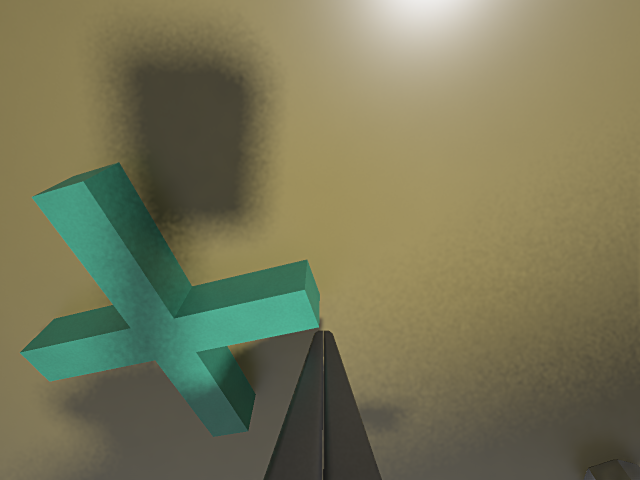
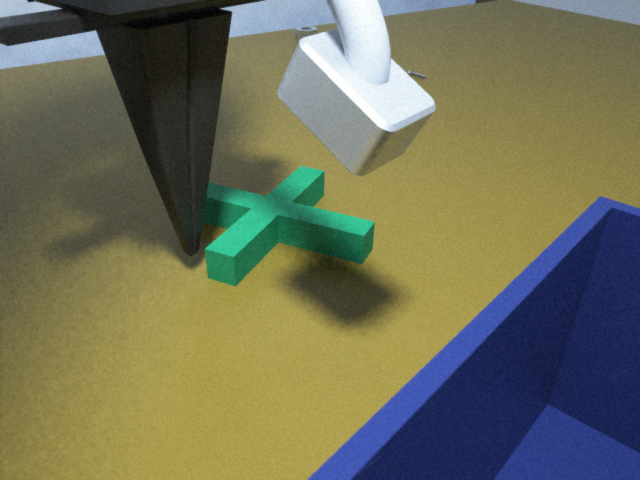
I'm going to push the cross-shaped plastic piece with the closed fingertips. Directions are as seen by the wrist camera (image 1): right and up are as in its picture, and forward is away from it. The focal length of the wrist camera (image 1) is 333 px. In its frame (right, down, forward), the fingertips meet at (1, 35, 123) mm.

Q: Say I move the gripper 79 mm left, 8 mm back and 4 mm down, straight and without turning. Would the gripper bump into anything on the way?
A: Yes

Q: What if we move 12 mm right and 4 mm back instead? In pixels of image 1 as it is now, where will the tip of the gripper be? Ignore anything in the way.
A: (357, 337)

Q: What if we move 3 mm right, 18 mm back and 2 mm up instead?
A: (335, 345)
